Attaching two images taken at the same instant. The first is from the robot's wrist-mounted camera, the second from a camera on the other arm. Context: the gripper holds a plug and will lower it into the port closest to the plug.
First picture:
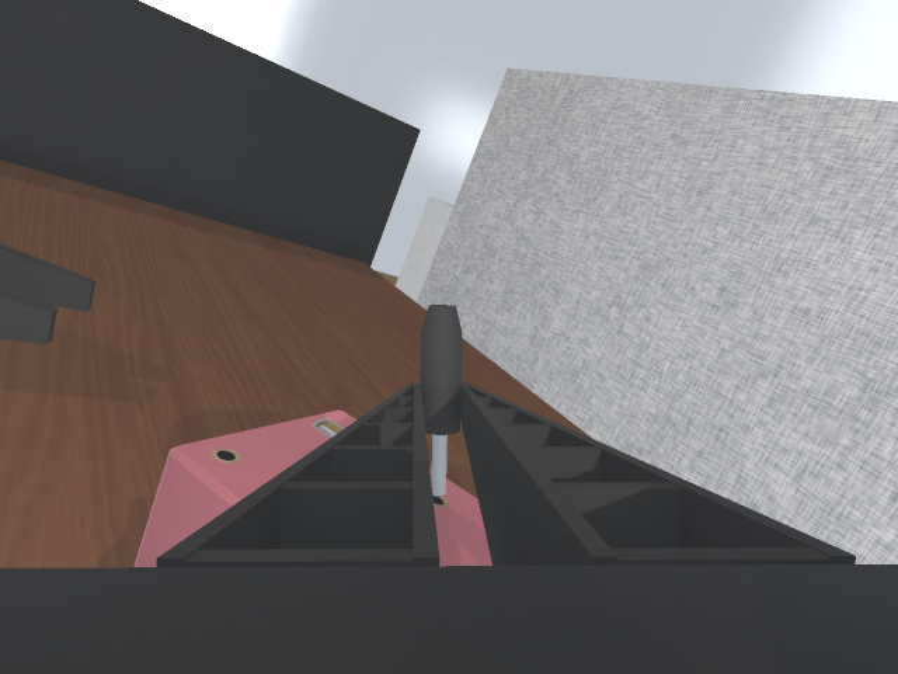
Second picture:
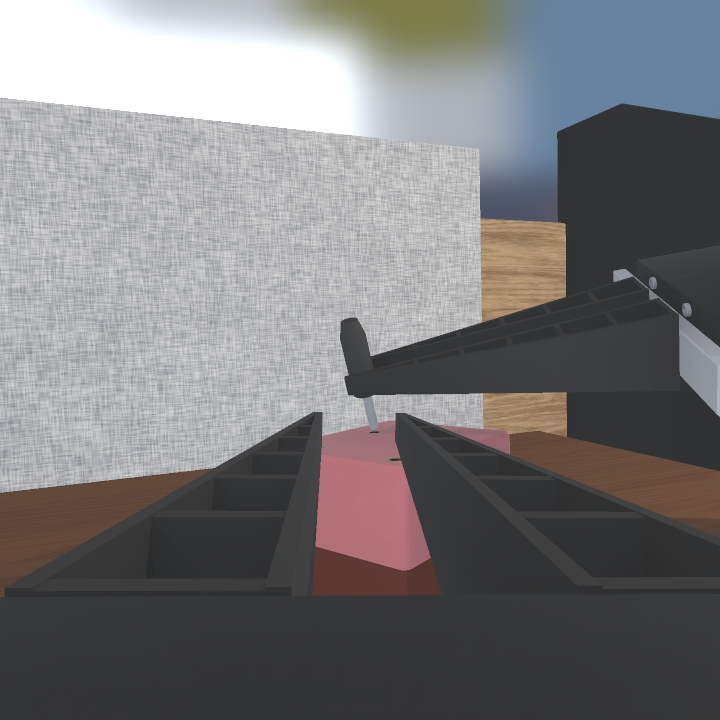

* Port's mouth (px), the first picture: [436, 500]
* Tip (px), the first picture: [438, 495]
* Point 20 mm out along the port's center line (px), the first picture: [464, 435]
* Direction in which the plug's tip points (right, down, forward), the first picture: [-0.02, 0.99, 0.11]
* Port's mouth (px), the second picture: [374, 432]
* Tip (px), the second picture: [374, 428]
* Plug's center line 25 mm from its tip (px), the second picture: [362, 377]
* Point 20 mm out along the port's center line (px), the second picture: [373, 386]
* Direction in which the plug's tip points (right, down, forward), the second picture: [0.21, 0.90, 0.38]
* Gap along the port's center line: 1.6 mm
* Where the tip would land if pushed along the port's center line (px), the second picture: [374, 432]
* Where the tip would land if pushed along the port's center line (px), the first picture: [436, 500]
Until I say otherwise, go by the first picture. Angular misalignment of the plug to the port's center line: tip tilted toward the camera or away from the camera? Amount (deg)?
Toward, 4 deg
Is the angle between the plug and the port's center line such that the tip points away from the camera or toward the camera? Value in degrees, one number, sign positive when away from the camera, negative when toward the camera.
-4
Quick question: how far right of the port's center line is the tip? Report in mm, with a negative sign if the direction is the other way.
0.0
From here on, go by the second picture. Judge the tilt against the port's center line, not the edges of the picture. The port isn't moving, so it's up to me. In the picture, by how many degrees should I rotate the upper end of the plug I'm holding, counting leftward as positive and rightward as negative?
-10°
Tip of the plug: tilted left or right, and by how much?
Right by 10°
